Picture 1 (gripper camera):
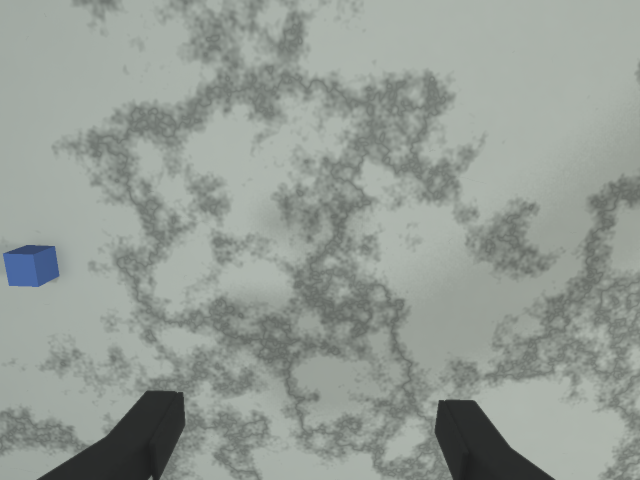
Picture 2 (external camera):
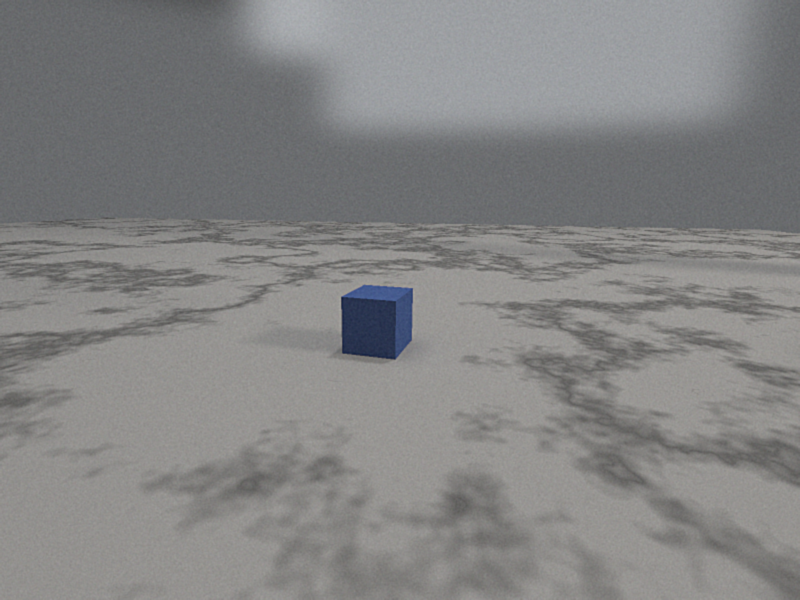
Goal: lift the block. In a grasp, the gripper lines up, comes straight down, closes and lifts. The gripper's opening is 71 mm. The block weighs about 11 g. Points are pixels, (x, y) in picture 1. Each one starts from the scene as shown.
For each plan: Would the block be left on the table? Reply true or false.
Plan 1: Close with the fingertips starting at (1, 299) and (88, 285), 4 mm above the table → true
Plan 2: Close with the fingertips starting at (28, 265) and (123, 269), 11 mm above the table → true
